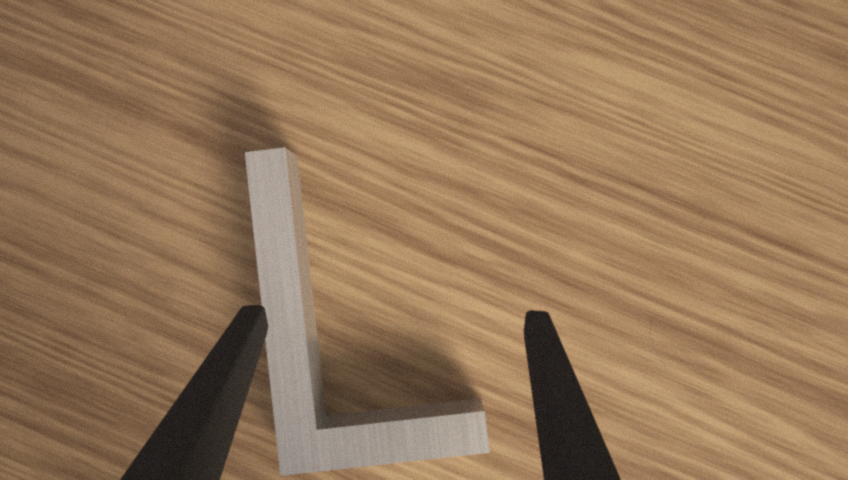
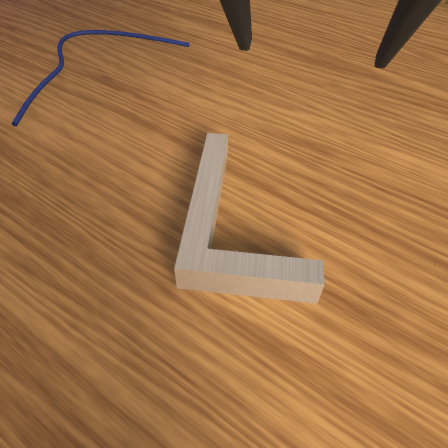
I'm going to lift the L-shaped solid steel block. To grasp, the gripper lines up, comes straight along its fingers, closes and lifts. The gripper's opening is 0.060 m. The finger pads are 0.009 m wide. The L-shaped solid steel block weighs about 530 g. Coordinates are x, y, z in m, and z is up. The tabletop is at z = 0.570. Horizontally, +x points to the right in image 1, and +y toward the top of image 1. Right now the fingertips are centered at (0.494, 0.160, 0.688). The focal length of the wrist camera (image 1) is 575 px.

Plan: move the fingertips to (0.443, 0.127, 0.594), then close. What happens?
The fingers miss it, and close on air.

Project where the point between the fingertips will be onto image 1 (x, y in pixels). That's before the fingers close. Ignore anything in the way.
(285, 376)

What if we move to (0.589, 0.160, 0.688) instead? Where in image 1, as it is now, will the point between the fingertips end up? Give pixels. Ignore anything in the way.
(811, 320)

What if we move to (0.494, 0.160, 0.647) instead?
(405, 304)
